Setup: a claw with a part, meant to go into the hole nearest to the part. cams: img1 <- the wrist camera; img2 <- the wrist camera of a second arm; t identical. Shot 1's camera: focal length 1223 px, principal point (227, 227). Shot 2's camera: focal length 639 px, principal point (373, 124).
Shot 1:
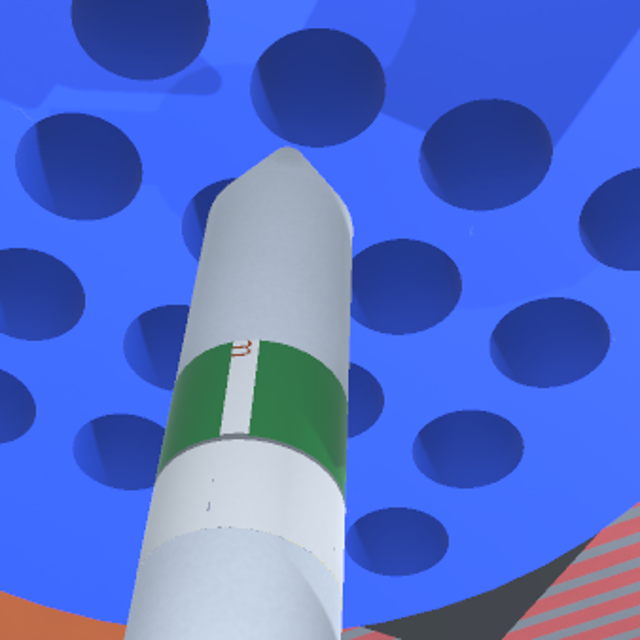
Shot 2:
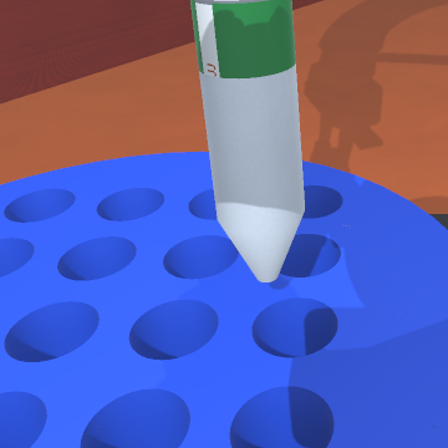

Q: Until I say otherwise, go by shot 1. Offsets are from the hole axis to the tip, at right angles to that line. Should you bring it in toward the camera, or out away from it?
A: In toward the camera
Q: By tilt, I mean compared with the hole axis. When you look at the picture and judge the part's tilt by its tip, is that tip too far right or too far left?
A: The tip is too far right.
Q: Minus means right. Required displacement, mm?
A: -5 mm
